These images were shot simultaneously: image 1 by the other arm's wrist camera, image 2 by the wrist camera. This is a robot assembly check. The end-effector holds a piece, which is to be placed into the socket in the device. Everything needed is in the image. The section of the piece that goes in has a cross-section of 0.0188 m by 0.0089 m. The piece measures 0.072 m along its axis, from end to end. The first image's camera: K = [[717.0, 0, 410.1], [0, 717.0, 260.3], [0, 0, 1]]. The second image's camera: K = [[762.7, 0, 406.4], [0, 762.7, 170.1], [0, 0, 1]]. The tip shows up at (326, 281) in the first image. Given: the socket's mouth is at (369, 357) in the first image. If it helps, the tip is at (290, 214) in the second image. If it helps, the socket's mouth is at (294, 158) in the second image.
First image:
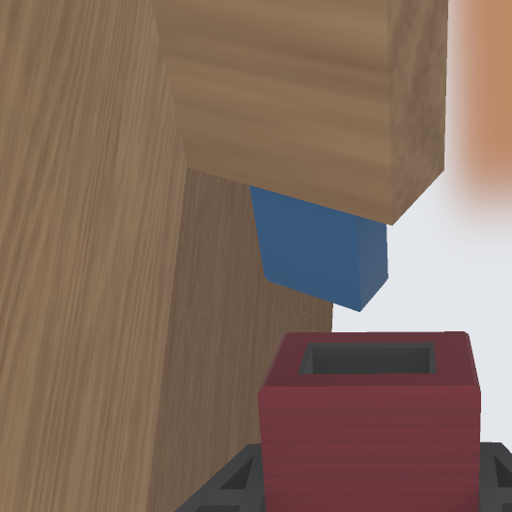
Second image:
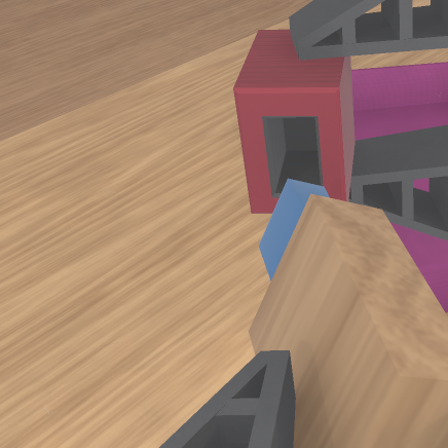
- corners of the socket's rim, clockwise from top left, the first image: (311, 344), (429, 343), (431, 371), (302, 372)
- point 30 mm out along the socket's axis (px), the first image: (364, 187)
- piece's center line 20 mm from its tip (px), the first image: (316, 178)
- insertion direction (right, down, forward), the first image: [0.01, 0.96, 0.29]
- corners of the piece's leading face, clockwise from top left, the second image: (287, 178), (321, 186), (292, 248), (259, 242)
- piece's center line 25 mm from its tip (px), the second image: (318, 280)
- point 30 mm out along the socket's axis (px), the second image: (276, 232)
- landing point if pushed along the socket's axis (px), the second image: (297, 181)
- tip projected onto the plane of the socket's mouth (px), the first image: (329, 358)
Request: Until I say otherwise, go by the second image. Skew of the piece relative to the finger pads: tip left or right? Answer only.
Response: left
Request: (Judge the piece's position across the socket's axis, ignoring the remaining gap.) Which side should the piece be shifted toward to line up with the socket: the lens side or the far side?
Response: the lens side
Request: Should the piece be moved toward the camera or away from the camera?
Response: toward the camera
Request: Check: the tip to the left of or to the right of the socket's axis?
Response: right
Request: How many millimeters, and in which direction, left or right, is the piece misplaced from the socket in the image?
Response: 2.1 mm, right
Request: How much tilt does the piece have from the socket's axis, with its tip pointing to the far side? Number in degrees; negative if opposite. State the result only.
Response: 6
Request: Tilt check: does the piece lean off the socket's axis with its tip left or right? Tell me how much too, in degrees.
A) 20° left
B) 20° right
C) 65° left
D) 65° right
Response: A
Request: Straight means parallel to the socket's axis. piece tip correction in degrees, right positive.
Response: 20
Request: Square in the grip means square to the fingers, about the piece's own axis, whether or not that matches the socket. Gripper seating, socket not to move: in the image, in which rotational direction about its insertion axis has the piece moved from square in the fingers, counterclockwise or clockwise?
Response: Clockwise
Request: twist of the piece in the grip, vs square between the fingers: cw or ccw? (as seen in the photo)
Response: cw
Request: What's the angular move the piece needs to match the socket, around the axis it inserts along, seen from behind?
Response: 27 degrees counterclockwise
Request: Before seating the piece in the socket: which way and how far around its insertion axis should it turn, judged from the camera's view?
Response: counterclockwise 27°
